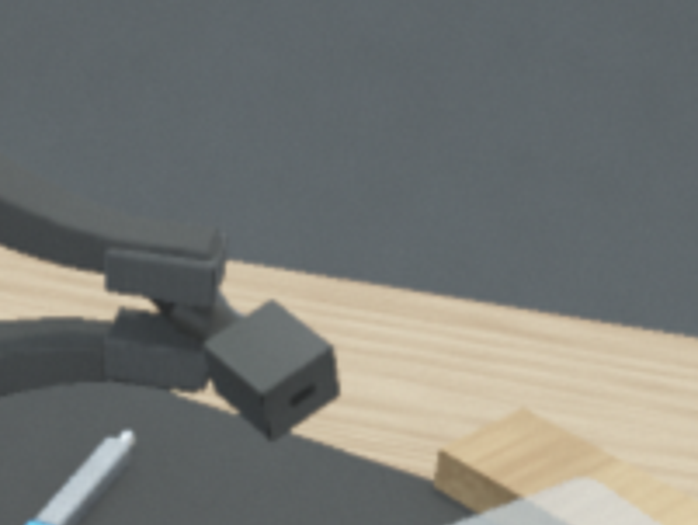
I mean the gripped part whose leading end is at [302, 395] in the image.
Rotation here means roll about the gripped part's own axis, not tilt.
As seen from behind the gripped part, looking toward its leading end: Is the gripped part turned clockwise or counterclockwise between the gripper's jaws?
Clockwise
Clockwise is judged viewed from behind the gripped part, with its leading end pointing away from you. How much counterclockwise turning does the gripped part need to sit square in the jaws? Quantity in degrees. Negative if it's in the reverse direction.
18.0
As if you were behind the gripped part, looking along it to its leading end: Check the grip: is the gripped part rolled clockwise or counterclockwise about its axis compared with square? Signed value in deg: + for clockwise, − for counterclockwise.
18.0
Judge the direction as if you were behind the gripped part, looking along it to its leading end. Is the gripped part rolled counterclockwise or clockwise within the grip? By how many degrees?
18.0° clockwise
